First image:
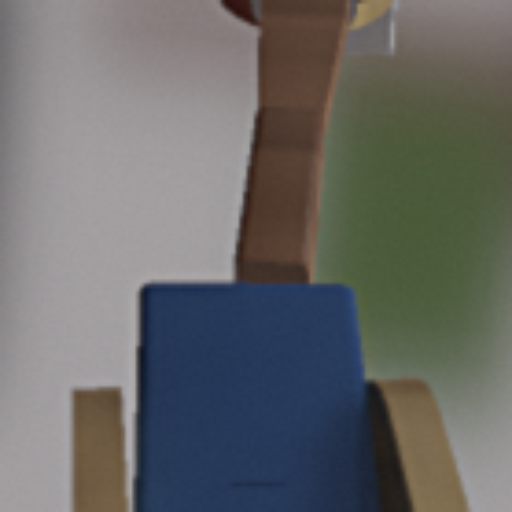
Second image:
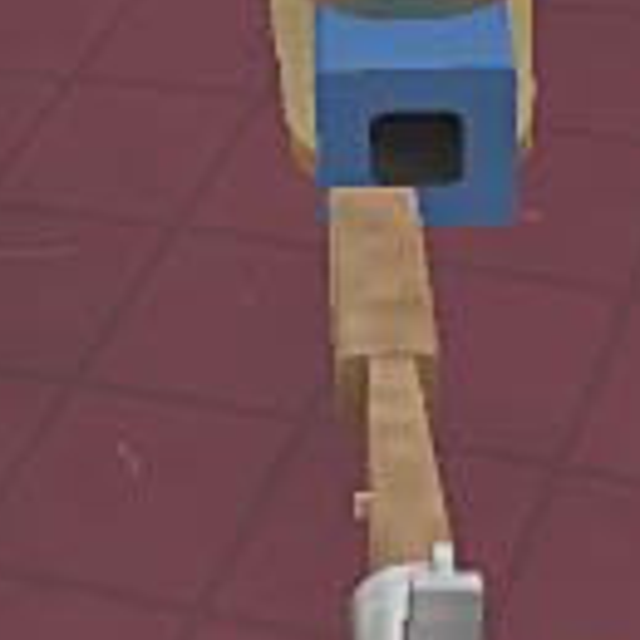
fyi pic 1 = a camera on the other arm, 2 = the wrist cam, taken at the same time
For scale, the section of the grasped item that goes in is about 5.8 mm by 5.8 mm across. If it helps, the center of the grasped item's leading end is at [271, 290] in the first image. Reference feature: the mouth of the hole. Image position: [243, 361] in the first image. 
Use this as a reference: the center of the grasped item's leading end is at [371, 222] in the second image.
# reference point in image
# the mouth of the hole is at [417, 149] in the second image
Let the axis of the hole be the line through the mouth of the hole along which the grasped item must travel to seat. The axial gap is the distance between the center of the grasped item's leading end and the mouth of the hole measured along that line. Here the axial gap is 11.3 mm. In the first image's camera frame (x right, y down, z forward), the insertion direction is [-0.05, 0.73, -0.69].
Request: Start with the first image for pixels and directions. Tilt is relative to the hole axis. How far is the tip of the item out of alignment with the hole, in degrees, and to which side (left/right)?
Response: 7 degrees, left
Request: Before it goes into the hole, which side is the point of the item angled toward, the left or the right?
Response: It's angled toward the left.
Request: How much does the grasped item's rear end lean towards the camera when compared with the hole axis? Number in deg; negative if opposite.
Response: 1
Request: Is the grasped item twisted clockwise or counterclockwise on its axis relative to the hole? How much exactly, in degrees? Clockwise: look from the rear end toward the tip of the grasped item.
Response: clockwise, 3 deg
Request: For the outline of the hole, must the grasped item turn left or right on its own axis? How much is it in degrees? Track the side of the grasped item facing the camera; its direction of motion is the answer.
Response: right, 3 deg
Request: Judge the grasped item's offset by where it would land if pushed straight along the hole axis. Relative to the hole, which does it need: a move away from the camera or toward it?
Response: toward
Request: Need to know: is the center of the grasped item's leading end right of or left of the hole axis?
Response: right
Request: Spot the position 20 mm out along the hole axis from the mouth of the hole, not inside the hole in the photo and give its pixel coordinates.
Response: [234, 180]
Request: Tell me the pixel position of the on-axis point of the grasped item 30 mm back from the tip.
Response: [298, 62]
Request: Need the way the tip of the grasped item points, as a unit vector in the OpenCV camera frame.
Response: [-0.17, 0.74, -0.65]
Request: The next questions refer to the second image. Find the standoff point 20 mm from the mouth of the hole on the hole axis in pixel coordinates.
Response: [431, 340]
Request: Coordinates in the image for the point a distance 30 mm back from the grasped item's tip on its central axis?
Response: [401, 515]
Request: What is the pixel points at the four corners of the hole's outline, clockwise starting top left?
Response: [369, 113], [463, 111], [463, 184], [372, 187]
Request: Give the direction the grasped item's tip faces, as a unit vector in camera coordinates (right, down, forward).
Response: [0.03, -0.73, 0.68]
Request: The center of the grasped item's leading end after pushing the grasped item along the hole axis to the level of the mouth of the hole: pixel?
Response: [366, 121]
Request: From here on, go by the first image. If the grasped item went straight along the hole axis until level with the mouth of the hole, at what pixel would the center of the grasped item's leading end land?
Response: [279, 398]
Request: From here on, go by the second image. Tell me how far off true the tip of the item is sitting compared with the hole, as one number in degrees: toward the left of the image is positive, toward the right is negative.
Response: 2°
